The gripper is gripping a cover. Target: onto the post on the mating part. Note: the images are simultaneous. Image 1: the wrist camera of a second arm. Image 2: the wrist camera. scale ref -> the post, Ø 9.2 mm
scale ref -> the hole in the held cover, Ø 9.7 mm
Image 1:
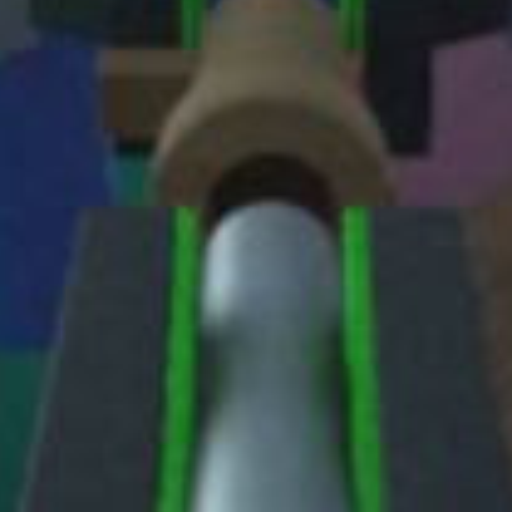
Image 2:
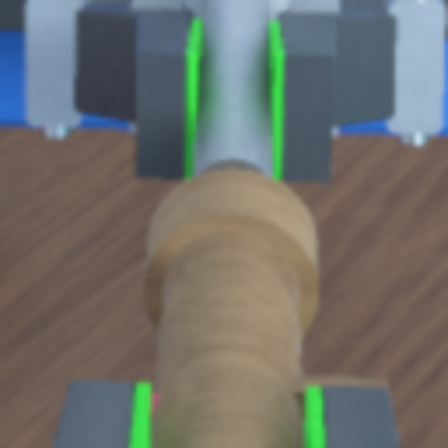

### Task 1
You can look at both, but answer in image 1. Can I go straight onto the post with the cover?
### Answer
Yes. It's lined up and straight, so push it straight on.
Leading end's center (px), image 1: (271, 217)
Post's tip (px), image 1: (271, 268)
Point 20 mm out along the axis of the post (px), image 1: (271, 182)
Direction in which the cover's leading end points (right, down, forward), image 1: [0.00, 0.09, -1.00]
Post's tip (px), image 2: (232, 195)
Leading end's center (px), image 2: (232, 242)
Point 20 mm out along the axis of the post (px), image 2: (231, 283)
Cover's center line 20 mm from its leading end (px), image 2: (229, 341)
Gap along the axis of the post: 11.2 mm
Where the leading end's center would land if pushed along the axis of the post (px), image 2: (233, 195)
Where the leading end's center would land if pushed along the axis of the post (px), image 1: (271, 267)
